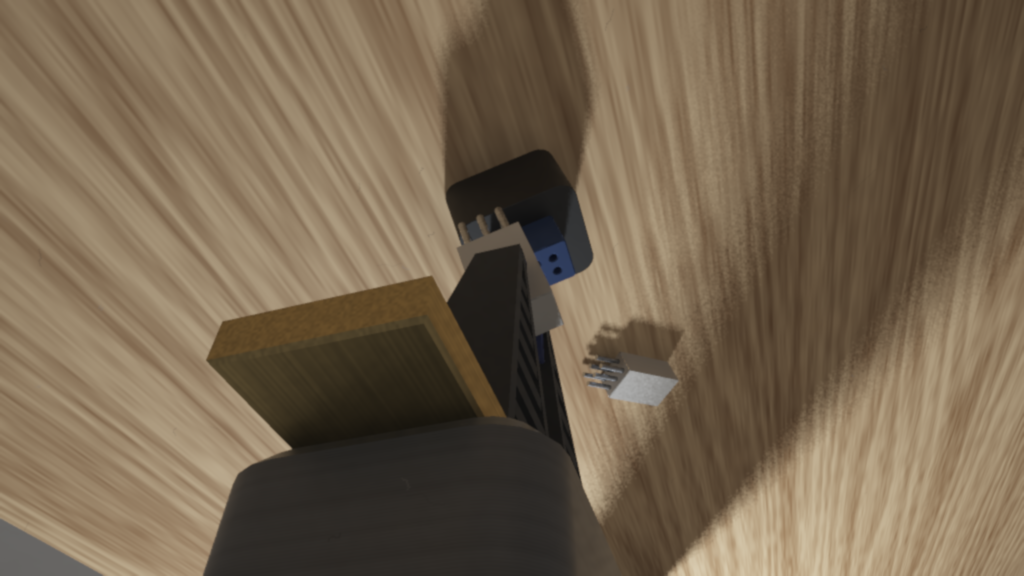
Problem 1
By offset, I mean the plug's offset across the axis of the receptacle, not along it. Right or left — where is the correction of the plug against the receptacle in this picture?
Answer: Right

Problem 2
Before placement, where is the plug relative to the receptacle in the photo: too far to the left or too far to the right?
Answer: It's too far to the left.

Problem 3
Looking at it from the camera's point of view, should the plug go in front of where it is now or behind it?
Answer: behind

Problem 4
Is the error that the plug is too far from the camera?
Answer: No
